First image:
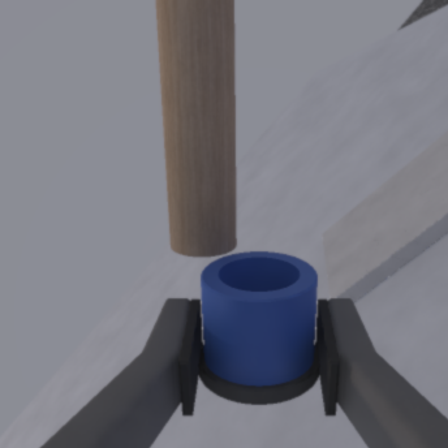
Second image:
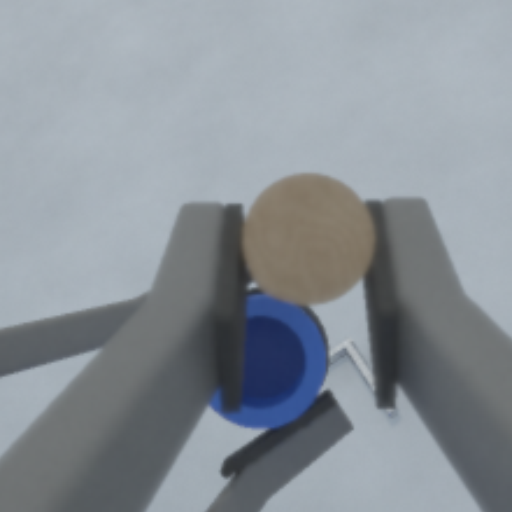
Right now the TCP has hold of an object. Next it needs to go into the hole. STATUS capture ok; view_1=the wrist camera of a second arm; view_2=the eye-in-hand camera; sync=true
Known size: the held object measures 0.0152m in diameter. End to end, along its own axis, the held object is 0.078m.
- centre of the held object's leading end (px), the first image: (203, 244)
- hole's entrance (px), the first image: (259, 273)
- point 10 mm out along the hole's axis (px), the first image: (259, 228)
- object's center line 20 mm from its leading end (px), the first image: (200, 157)
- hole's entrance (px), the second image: (259, 362)
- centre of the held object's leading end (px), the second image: (288, 259)
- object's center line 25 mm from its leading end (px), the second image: (292, 254)
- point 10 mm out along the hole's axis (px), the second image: (258, 366)
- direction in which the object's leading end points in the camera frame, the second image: [-0.06, 0.04, 1.00]
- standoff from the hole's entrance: 0.3 mm
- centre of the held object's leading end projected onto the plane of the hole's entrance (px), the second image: (288, 259)
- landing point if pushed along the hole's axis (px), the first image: (203, 246)
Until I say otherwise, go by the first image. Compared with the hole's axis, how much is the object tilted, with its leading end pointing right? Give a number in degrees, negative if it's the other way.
-1
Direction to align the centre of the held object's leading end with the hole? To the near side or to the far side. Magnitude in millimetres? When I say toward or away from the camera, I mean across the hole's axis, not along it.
15.5 mm to the near side
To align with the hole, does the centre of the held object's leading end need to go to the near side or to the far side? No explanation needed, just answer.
near side
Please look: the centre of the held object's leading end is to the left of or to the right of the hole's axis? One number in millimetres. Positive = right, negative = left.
-12.0
